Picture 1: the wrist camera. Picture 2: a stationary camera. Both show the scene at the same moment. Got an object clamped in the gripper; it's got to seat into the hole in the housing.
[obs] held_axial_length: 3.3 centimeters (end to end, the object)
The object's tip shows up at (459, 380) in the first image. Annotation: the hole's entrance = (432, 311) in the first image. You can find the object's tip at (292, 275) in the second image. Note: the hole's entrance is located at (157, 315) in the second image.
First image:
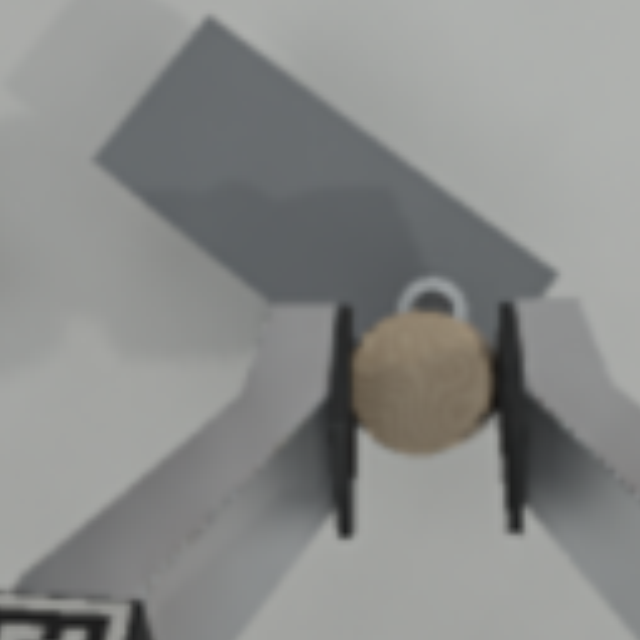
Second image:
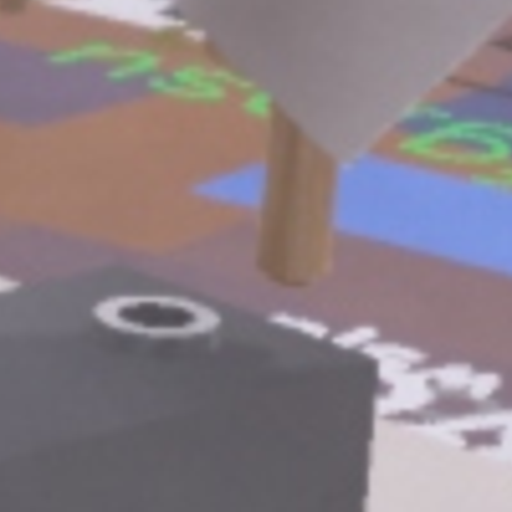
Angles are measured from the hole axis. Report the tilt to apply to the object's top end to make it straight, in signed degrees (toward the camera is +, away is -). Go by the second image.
-10°

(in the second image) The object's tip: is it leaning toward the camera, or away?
away

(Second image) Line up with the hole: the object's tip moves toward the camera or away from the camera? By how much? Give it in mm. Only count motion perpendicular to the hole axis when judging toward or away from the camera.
Toward, 3 mm

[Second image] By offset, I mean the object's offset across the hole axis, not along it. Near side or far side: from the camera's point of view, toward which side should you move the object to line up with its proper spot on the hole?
Near side
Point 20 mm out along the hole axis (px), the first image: (432, 303)
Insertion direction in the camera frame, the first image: [0.02, 0.28, 0.96]
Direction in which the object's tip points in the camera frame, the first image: [0.20, 0.26, 0.94]
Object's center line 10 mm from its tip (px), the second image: (301, 166)
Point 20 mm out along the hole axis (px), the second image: (175, 80)
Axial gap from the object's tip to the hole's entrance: 3 mm
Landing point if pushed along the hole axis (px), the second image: (288, 315)
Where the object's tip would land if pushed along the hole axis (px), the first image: (459, 380)

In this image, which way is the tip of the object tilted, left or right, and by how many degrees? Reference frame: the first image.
Right, 10 degrees
